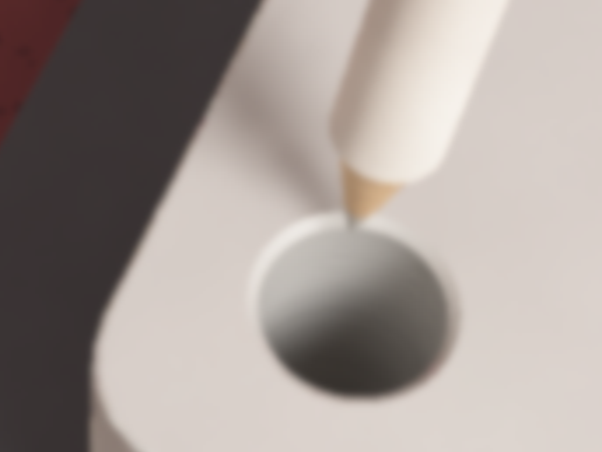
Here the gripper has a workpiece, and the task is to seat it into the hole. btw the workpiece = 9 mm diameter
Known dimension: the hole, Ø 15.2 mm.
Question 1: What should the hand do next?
Tilt the workpiece's top 5 degrees left, pivoting on its lower end. Shift the workpiece 5.9 mm toward the camera. Then push it straight in.

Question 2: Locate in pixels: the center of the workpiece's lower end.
(352, 226)

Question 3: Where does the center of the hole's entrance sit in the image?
(354, 305)

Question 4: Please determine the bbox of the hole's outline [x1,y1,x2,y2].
[258, 221, 450, 393]

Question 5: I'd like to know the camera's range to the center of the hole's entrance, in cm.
20.5 cm

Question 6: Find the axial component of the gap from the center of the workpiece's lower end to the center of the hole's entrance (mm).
1.8 mm

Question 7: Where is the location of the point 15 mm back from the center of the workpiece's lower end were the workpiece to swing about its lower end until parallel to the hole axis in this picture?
(370, 125)

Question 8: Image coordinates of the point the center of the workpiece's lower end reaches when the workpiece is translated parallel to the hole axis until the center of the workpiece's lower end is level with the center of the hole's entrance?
(350, 237)

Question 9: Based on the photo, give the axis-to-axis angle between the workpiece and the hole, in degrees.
5 degrees
